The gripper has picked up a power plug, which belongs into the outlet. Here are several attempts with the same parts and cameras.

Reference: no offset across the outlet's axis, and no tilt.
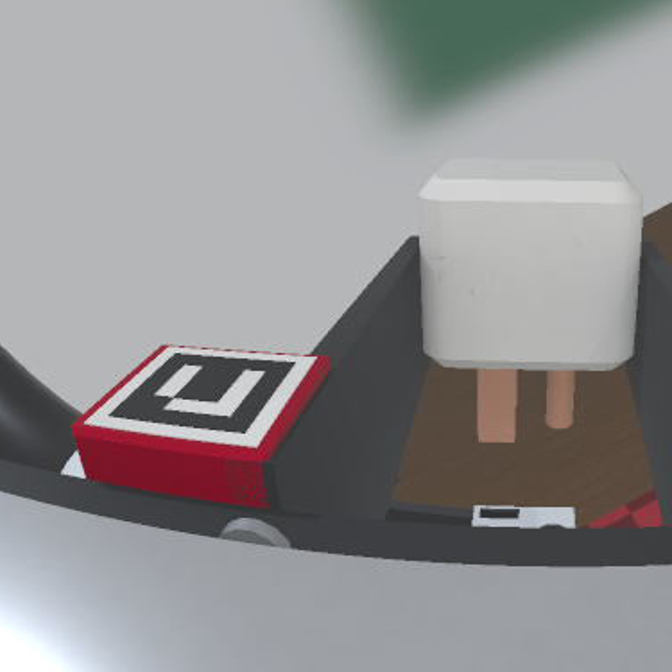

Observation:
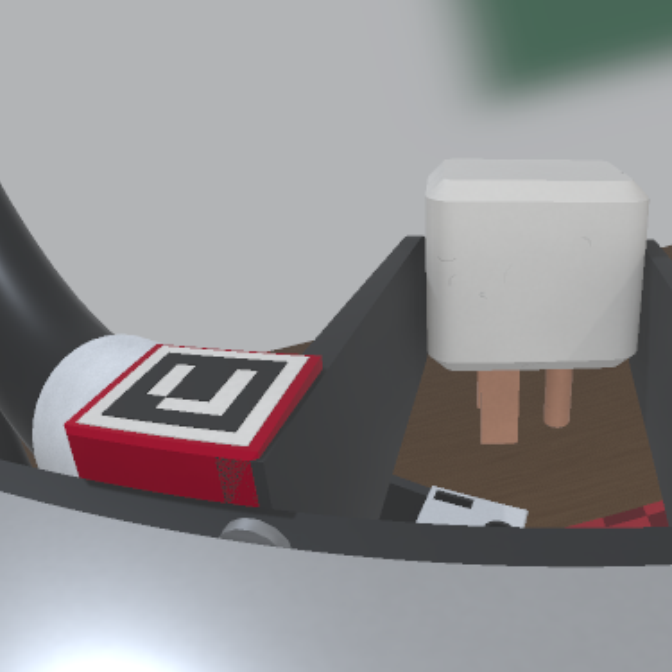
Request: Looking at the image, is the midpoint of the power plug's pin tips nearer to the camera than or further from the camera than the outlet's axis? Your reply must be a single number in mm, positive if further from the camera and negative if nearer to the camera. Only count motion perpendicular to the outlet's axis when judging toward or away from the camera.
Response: -0.1

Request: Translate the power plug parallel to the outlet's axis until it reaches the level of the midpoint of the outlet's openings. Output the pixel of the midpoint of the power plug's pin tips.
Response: (497, 530)

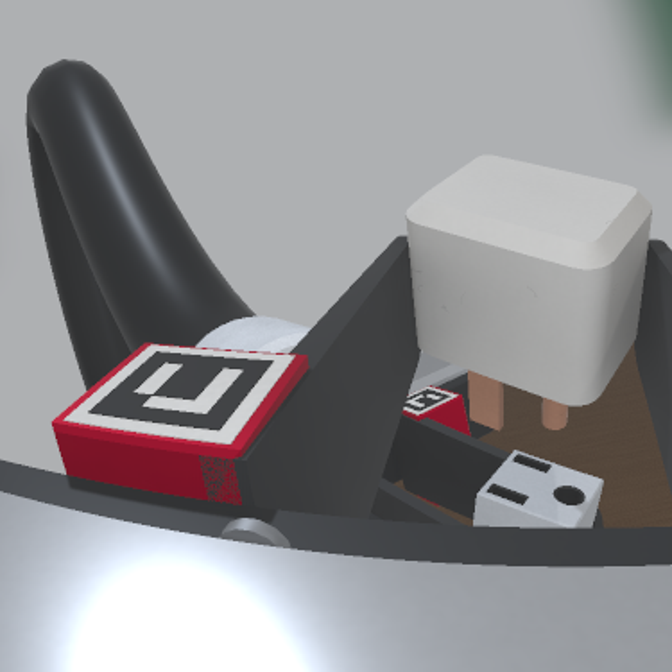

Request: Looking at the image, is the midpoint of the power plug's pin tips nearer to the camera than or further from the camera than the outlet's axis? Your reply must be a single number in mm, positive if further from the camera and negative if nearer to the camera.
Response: -2.2

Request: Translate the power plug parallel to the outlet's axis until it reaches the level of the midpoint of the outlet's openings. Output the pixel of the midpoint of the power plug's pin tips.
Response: (514, 487)

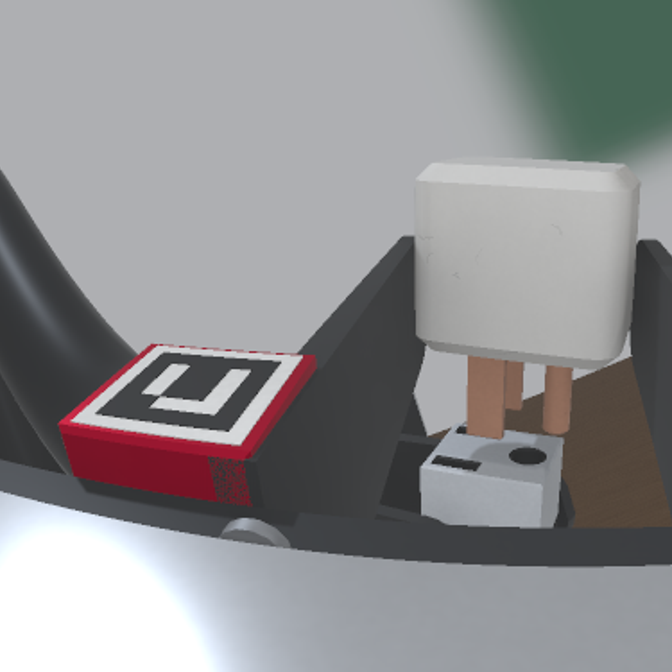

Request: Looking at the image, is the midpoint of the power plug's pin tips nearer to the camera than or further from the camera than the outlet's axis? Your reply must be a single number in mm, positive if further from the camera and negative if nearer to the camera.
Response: 3.0

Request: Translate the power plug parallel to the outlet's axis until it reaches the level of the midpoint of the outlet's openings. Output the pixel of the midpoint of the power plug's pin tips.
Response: (522, 444)

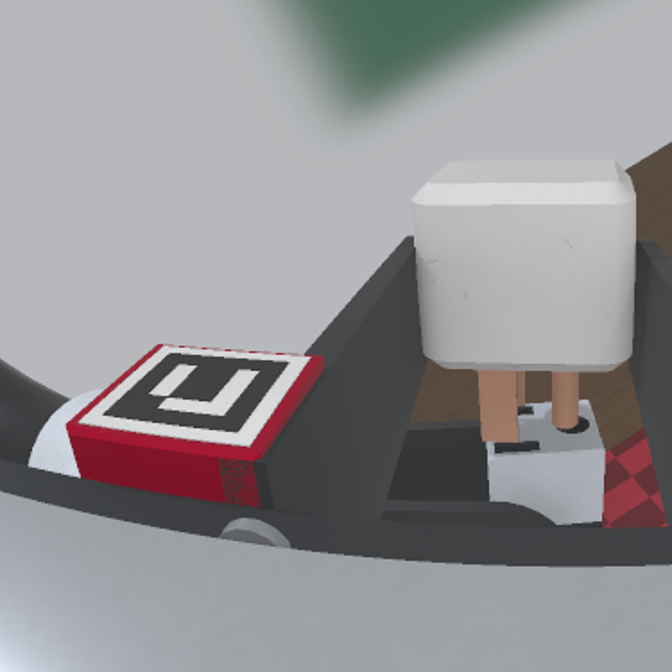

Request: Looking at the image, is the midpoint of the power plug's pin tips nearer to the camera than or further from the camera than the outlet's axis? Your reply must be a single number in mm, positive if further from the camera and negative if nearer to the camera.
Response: -4.0

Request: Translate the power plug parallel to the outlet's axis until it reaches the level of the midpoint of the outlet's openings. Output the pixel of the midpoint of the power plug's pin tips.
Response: (533, 438)

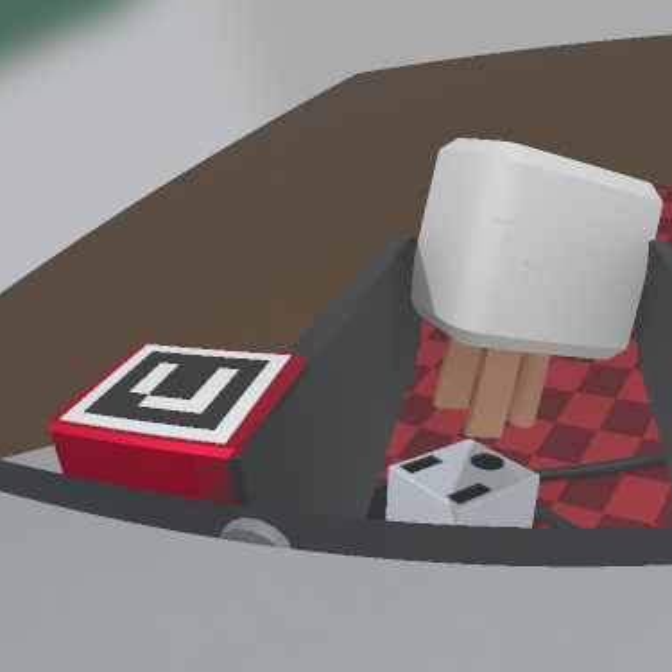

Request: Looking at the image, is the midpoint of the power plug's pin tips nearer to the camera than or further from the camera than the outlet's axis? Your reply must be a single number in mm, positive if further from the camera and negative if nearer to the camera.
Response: -3.5

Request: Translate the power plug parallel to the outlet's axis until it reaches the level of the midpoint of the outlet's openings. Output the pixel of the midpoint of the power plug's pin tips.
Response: (484, 481)

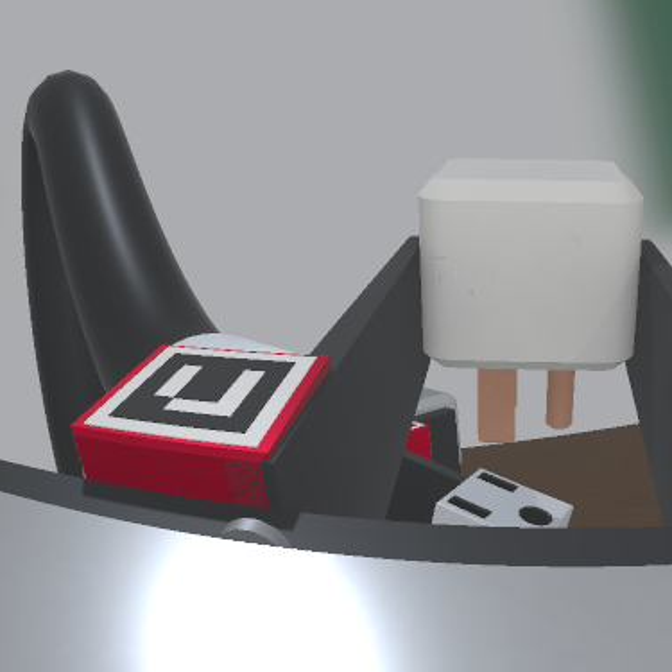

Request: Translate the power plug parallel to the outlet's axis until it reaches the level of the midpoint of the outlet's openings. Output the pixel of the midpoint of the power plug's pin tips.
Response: (505, 503)

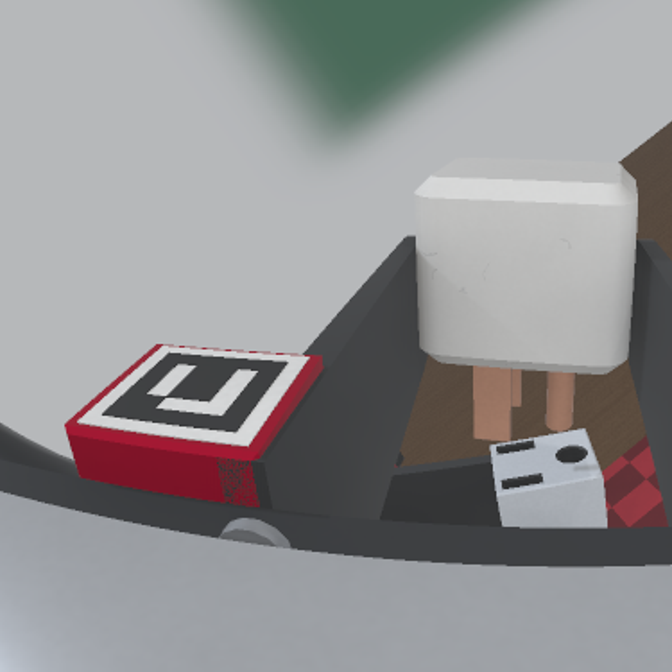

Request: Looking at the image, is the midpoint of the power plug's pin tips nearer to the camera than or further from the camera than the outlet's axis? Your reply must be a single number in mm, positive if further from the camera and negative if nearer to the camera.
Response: -10.7

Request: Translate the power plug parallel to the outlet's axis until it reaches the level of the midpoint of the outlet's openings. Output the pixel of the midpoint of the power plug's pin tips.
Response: (537, 491)
